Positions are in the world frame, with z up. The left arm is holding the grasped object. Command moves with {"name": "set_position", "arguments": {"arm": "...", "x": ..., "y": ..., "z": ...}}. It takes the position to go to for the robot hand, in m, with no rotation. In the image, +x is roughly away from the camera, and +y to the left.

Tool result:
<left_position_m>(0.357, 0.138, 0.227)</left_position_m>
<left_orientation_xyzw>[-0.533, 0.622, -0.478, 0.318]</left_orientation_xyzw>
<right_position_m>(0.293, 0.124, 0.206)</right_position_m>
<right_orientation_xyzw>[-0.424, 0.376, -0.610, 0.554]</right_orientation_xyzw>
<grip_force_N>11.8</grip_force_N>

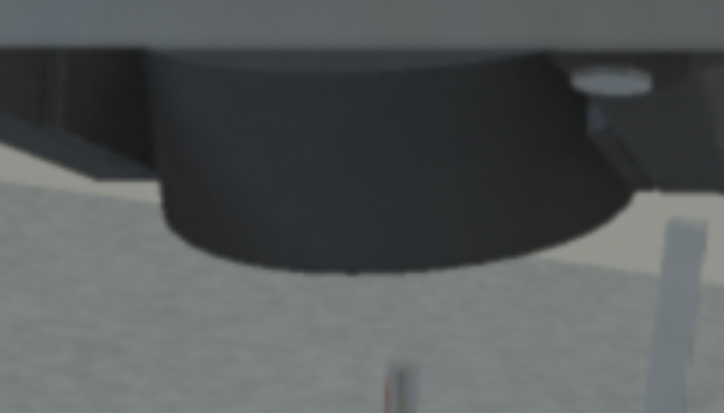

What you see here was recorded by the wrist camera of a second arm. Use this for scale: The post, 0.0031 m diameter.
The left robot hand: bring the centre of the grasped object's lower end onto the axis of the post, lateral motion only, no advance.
{"name": "set_position", "arguments": {"arm": "left", "x": 0.356, "y": 0.137, "z": 0.227}}

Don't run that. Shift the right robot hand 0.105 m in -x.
{"name": "set_position", "arguments": {"arm": "right", "x": 0.188, "y": 0.124, "z": 0.206}}
